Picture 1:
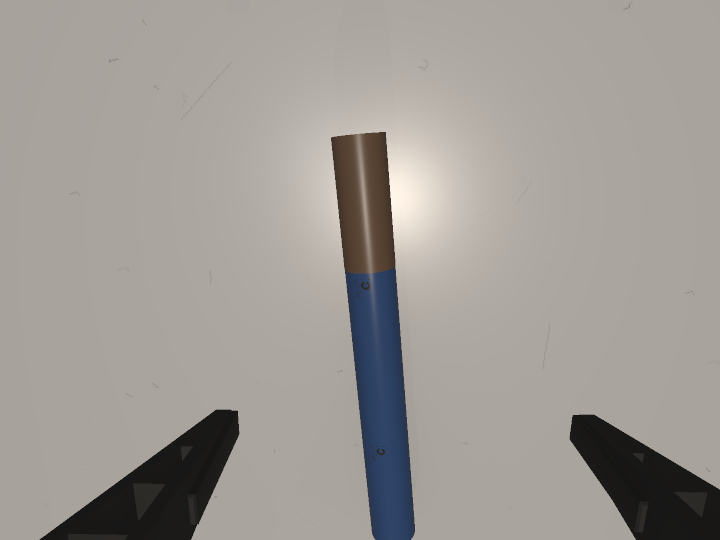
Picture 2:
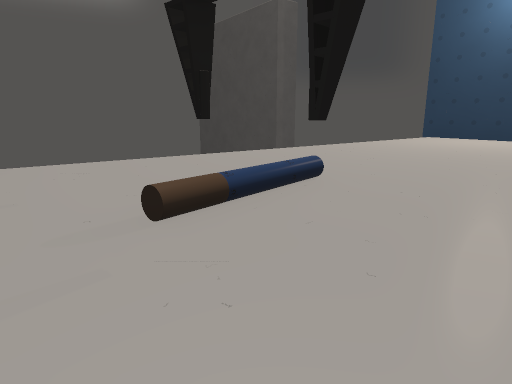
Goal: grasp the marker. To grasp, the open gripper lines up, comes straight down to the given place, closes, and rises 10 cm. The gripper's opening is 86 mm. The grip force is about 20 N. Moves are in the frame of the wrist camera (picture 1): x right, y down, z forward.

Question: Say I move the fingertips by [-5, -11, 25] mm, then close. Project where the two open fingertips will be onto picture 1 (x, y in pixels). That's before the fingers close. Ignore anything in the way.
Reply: [244, 360] and [518, 364]

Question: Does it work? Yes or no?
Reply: No

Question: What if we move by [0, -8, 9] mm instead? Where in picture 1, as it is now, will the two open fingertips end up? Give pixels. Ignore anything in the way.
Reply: [247, 381] and [555, 385]

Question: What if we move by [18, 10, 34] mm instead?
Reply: [318, 419] and [576, 423]

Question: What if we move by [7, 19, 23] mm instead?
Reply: [282, 458] and [560, 462]
